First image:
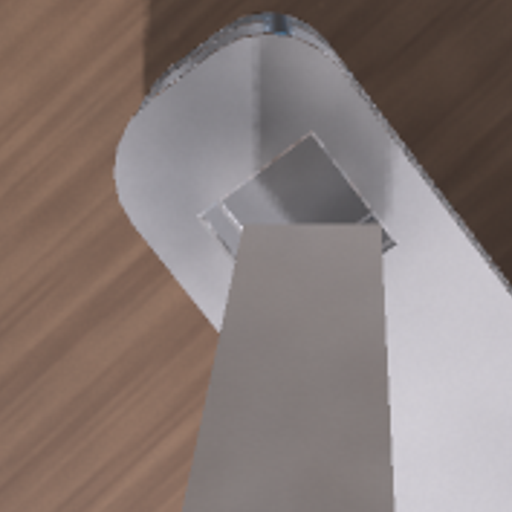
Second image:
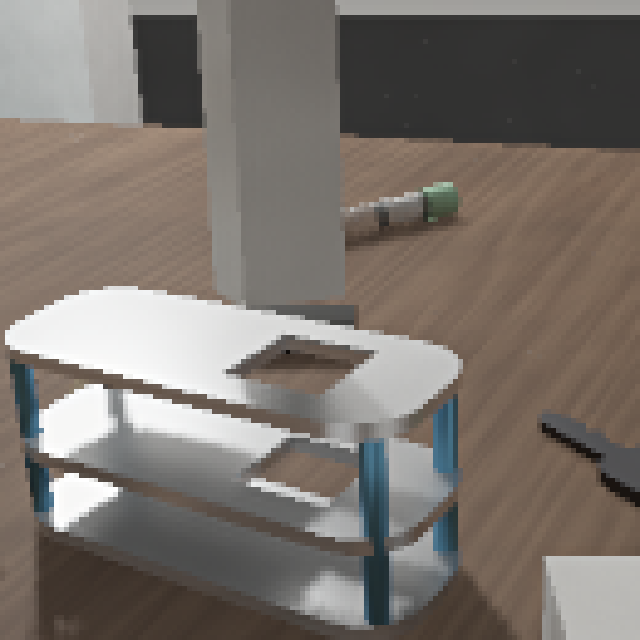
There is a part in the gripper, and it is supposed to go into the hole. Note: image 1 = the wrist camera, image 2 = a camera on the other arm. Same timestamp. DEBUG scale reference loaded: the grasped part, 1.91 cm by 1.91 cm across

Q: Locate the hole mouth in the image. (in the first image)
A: [297, 229]
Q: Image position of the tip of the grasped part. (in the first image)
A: [312, 288]
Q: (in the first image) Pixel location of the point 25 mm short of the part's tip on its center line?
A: [306, 370]
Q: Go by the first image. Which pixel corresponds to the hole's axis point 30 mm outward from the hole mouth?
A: [303, 283]
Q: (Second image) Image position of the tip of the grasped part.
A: [278, 293]
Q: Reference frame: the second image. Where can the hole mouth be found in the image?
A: [300, 362]
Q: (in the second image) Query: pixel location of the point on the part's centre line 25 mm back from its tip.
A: [271, 158]
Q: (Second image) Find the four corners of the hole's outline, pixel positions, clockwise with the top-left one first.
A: [224, 373], [285, 334], [376, 352], [318, 394]
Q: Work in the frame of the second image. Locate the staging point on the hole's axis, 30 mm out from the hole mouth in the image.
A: [292, 208]
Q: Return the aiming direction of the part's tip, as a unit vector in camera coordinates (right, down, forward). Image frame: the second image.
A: [0.07, 0.96, 0.28]
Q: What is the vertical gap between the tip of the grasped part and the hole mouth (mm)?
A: 12.3
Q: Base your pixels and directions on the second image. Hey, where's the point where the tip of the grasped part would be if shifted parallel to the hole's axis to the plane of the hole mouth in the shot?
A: [281, 354]
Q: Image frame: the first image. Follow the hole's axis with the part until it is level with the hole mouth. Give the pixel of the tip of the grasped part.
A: [309, 266]
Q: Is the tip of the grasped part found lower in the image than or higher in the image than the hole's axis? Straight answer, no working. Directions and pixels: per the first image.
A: Lower
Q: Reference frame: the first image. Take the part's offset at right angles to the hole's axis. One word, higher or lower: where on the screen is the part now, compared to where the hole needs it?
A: lower
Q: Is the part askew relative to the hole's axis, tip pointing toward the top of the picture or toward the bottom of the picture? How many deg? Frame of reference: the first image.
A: 8° up
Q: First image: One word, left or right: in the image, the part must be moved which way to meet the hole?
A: left
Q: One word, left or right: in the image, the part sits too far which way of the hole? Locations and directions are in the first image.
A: right
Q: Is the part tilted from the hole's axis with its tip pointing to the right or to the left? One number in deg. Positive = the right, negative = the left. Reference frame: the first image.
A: 4
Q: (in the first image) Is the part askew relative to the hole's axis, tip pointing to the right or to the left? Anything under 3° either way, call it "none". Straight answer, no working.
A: Right
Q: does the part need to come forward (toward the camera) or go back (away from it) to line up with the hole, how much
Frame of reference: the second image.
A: forward, 4.7 mm
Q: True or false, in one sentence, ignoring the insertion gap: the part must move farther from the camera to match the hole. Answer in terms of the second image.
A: False, it must not move farther from the camera.
